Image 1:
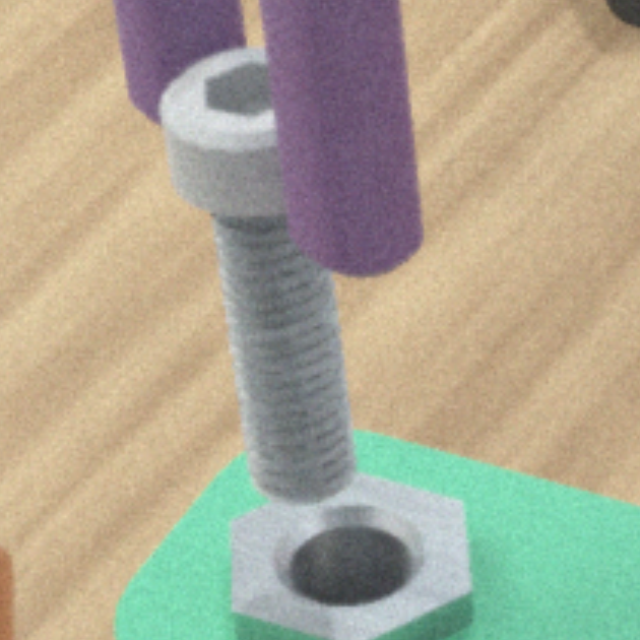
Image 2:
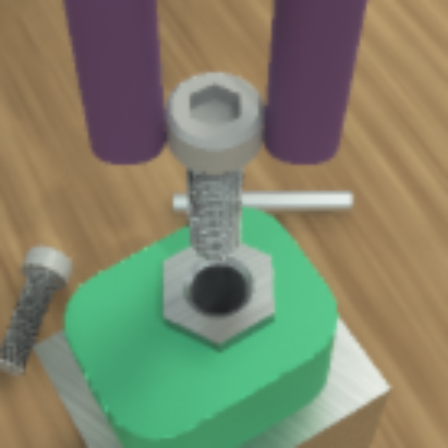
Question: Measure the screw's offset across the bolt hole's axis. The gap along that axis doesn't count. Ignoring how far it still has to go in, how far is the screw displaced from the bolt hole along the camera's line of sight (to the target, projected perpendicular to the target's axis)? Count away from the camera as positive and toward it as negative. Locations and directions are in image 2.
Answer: +4 mm

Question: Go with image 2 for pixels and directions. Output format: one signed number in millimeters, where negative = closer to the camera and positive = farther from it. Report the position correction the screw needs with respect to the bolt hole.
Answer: -4

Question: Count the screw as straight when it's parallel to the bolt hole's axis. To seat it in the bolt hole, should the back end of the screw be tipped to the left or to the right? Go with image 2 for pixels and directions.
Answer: left

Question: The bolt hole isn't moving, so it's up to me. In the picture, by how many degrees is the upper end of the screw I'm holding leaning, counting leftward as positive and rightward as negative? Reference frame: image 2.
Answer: -3°
